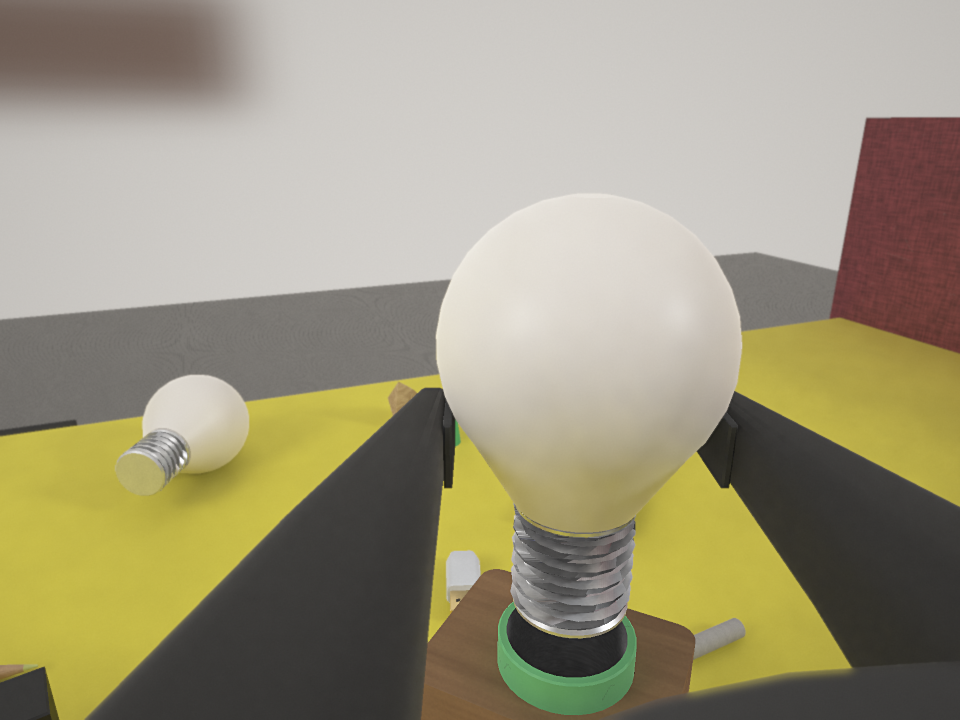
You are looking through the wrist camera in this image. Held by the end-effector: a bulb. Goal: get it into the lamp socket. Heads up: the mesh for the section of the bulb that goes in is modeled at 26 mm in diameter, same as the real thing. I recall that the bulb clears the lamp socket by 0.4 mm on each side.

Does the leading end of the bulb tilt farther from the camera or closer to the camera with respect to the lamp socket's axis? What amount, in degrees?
0°

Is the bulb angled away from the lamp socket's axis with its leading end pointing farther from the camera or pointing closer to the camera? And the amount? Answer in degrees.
0°

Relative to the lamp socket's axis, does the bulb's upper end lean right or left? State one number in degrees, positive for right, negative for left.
0
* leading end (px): (569, 599)
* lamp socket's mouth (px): (566, 631)
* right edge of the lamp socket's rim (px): (627, 638)
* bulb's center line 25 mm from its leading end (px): (574, 500)
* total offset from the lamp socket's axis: 0 mm
